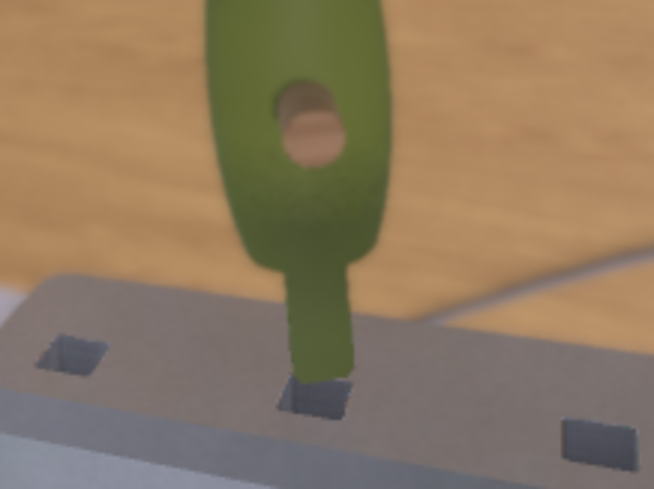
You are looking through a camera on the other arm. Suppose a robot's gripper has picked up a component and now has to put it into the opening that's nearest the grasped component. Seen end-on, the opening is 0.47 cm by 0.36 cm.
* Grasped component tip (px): (322, 368)
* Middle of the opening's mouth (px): (315, 395)
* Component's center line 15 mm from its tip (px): (306, 170)
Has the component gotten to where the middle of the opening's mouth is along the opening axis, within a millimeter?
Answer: No
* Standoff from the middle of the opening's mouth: 3.3 mm
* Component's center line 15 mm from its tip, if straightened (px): (312, 173)
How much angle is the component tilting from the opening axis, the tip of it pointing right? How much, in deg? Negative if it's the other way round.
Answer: 1
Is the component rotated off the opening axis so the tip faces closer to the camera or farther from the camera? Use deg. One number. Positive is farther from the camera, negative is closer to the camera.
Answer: -2
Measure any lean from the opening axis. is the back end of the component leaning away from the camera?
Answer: yes
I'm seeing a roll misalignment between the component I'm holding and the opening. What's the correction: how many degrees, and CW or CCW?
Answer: 22° CW
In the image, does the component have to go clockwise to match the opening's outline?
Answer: Yes.
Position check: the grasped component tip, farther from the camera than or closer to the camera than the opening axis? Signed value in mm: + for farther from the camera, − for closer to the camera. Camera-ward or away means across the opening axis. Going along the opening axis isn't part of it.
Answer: -1.3
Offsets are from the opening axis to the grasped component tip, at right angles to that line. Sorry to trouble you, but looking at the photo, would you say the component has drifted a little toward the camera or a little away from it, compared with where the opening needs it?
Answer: toward
